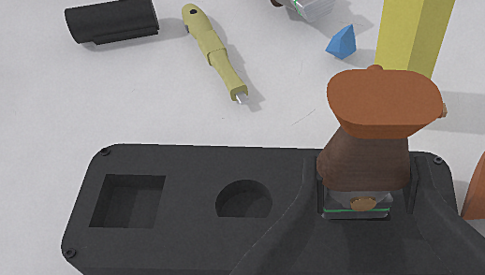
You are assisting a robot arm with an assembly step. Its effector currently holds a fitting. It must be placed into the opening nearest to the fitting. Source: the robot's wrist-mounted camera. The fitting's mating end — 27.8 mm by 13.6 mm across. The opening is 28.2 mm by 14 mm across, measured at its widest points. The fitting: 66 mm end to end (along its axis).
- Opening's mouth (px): (358, 205)
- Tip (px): (352, 205)
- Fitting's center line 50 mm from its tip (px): (374, 130)
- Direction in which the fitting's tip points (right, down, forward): [-0.10, 0.53, 0.84]
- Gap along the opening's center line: 0.001 m
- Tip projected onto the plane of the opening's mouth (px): (352, 206)
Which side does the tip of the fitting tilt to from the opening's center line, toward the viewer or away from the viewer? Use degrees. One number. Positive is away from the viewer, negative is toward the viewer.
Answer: -0.9
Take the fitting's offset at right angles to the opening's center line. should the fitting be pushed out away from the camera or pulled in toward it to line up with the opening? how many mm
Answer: pushed out away from the camera, 1 mm
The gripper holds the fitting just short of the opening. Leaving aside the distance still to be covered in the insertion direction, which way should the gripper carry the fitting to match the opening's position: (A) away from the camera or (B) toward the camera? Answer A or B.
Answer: A
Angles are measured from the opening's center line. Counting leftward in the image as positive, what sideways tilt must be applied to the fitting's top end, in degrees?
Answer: 3.7°
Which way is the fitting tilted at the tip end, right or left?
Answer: Left
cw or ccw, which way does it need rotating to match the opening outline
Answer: cw
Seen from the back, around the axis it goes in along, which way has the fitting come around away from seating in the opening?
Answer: Counterclockwise
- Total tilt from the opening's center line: 3.8°
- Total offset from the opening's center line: 0.002 m
